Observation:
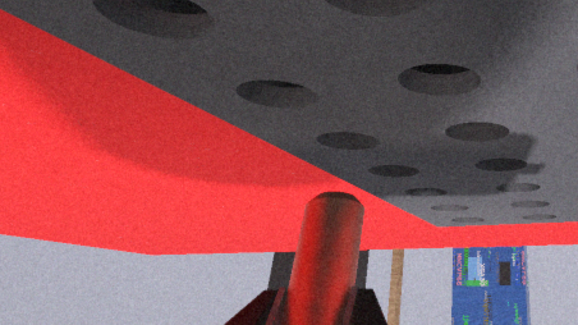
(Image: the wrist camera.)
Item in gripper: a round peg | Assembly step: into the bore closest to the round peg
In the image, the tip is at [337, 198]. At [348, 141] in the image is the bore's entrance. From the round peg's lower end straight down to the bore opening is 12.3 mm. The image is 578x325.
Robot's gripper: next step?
Swing the round peg's rear end 8.3° farther from the camera, pivoting on its tip. Shift the round peg 0.8 mm right and 1.5 mm closer to the camera. Then push it straight in.

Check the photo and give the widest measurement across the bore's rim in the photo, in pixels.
63

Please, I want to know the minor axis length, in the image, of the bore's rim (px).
17

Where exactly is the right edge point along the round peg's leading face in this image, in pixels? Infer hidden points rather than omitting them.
[357, 199]

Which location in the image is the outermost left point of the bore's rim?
[316, 139]

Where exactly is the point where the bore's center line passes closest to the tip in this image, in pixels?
[340, 197]

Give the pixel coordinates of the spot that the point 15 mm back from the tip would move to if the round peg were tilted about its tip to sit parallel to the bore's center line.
[326, 275]

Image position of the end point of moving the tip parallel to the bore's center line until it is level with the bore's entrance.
[344, 142]

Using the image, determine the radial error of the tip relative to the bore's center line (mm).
1.7
